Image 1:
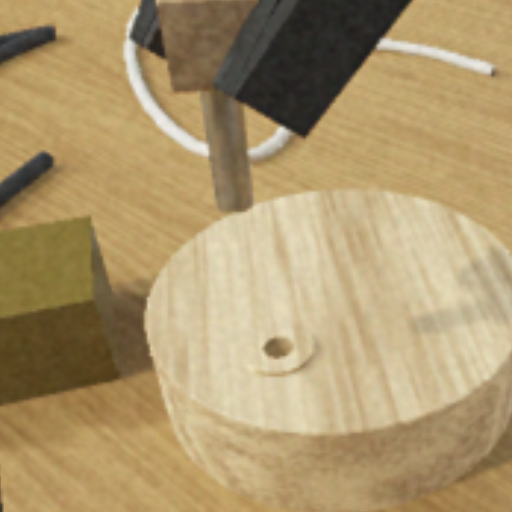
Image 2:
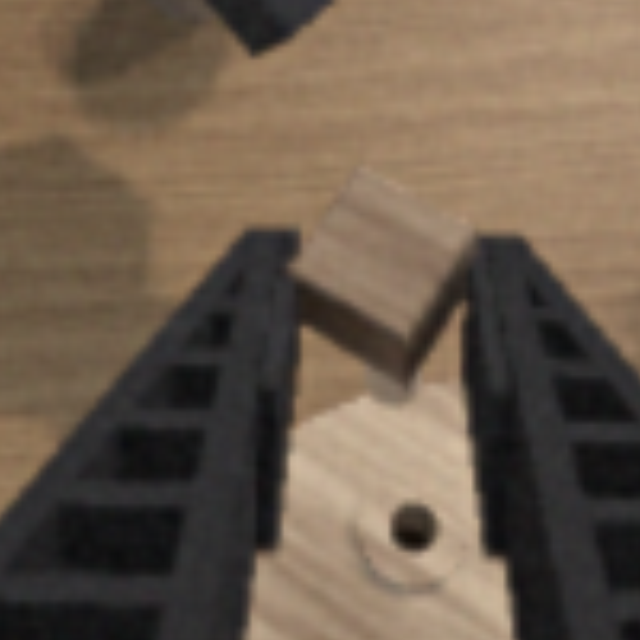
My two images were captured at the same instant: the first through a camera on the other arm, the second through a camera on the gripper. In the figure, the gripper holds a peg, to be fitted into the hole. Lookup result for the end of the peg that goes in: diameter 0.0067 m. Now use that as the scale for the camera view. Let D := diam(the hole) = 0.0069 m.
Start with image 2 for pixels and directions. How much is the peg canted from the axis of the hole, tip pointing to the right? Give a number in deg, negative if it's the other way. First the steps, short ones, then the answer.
Tip at (393, 380)
30 mm back along its center line: (384, 285)
If it were straight, that would be at (401, 288)
The difference has a component of 16.5 px to the left
At about 9.62 px/mm, that's 16.5 / 9.62 = 1.7 mm
Its tail end leans asin(1.7 / 30) = 3° that way, so its tip points to the right
Answer: 3
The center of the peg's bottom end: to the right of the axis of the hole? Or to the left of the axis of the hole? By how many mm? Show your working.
Tip at (393, 380), hole at (413, 527)
Gap along the axis ≈ 42.4 mm
Pushed straight in, it lands at (385, 474)
Its miss has a component of 27.4 px to the left
Scale that way ≈ 7.07 px/mm
Offset = 27.4 / 7.07 = 3.9 mm
Answer: Left, 3.9 mm
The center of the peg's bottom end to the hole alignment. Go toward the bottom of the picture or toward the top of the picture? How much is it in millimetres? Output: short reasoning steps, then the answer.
Tip at (393, 380), hole at (413, 527)
Gap along the axis ≈ 42.4 mm
Pushed straight in, it lands at (385, 474)
Its miss has a component of 53.7 px toward the top of the picture
Scale that way ≈ 7.32 px/mm
Offset = 53.7 / 7.32 = 7.3 mm
Answer: Down, 7.3 mm
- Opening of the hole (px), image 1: (278, 347)
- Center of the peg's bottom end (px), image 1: (235, 202)
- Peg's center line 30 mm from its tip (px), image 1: (213, 41)
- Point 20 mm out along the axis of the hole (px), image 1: (268, 274)
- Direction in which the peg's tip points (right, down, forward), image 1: [-0.03, 0.75, 0.67]
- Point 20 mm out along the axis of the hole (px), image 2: (419, 491)
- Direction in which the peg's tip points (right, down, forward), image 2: [0.06, 0.57, 0.82]
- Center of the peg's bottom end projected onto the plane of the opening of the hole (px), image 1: (262, 373)
